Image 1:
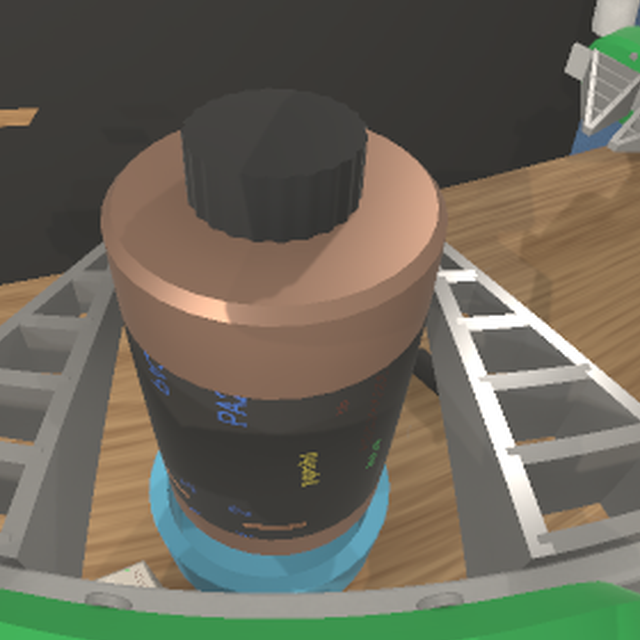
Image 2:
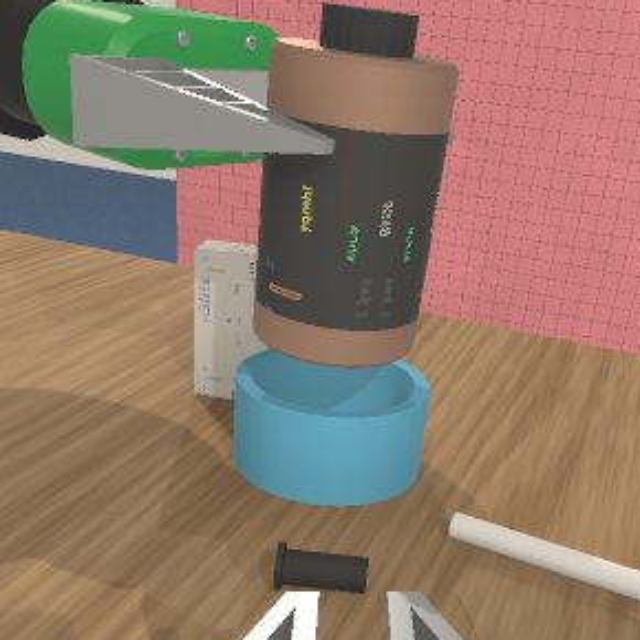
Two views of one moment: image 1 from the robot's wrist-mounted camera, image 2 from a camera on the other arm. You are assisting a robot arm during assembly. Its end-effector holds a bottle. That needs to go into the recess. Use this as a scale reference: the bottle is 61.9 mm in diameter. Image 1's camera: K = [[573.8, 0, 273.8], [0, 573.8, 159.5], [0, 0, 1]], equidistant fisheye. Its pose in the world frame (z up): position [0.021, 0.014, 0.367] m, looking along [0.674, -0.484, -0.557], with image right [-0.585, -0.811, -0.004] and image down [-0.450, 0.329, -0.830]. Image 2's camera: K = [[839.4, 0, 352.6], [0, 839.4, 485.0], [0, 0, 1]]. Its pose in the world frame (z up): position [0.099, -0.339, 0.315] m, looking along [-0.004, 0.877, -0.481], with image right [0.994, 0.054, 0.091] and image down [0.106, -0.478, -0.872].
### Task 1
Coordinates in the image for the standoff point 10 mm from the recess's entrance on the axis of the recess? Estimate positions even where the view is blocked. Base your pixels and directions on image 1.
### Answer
(268, 469)

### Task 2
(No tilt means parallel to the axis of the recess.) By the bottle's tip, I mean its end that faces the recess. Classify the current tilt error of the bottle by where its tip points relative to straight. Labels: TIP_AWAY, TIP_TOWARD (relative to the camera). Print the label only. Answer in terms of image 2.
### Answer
TIP_AWAY

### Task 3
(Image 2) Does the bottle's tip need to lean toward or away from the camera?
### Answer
It needs to lean toward the camera.

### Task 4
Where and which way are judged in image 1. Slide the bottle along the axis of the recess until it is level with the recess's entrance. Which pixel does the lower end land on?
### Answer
(274, 484)

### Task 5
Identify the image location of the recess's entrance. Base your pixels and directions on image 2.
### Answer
(333, 377)

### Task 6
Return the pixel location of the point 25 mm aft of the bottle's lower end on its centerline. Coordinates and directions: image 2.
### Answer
(340, 273)

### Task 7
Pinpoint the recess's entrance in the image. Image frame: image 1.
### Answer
(269, 482)

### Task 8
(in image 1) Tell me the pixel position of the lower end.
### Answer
(274, 462)

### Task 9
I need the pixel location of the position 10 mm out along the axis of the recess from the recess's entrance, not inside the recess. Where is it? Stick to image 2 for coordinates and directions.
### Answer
(335, 353)

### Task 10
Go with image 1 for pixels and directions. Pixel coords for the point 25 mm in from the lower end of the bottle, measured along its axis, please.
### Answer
(274, 418)

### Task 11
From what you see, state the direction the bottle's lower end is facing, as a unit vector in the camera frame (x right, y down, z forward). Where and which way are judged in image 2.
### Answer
[-0.12, 0.85, 0.50]

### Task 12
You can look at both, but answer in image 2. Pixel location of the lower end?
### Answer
(333, 337)

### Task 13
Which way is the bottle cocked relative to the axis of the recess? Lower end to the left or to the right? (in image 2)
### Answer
Left

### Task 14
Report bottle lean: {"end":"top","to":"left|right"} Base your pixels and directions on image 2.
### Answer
{"end":"top","to":"right"}

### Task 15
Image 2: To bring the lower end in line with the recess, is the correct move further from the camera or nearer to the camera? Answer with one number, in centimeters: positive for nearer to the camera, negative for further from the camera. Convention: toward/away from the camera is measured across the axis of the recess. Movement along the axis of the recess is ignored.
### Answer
-0.1

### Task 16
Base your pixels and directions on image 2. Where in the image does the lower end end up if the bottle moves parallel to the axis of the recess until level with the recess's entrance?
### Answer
(329, 378)
